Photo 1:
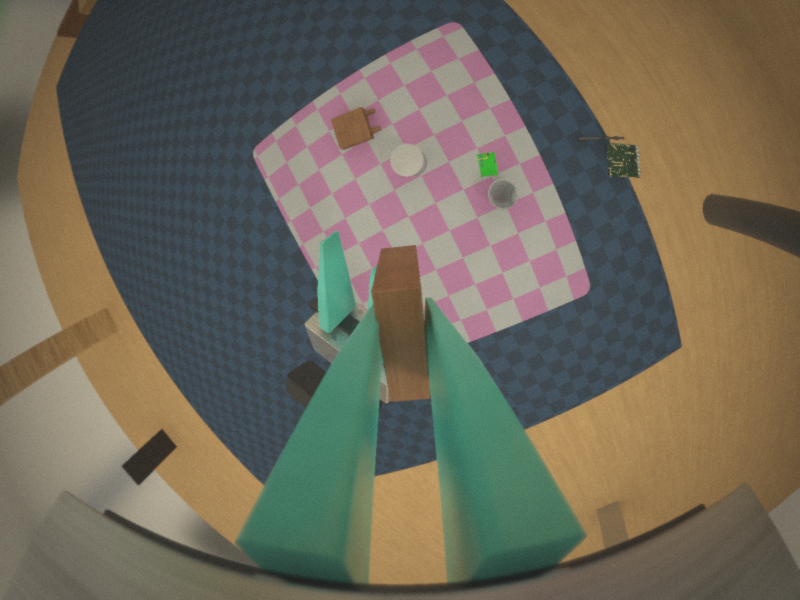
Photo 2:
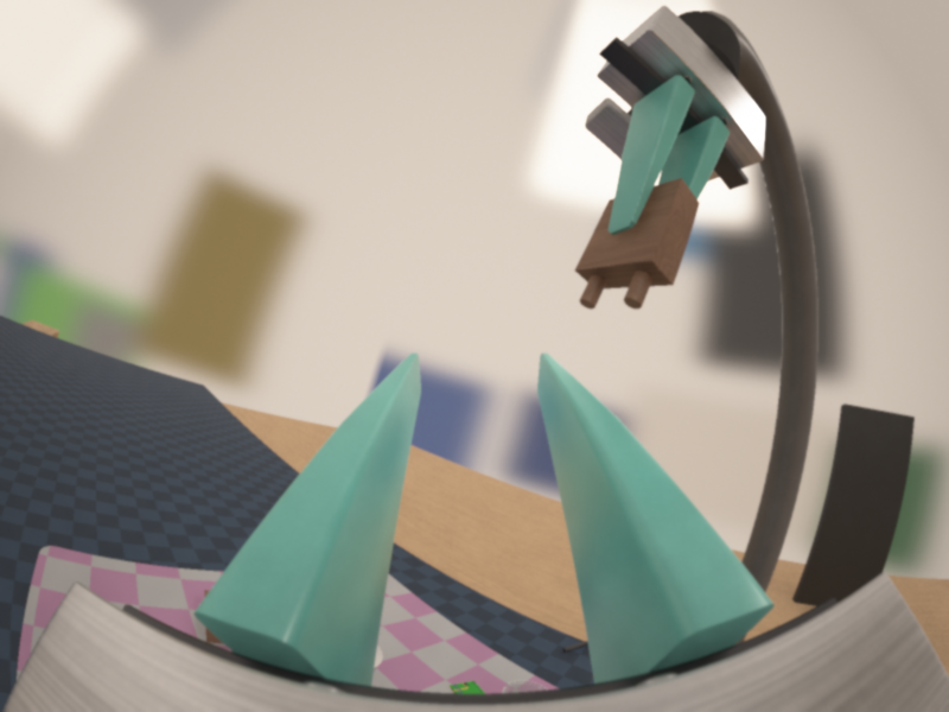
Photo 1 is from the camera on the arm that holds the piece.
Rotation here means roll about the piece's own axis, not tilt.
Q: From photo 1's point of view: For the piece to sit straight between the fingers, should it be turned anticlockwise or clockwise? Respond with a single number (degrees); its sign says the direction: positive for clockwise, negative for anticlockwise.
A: +6.5
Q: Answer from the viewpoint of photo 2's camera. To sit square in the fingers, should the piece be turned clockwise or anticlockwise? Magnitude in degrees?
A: anticlockwise, 6.5 degrees
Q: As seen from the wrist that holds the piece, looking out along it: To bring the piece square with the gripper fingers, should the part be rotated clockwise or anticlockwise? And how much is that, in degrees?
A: clockwise, 6.5 degrees
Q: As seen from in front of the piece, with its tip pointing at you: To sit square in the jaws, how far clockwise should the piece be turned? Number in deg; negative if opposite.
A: -6.5
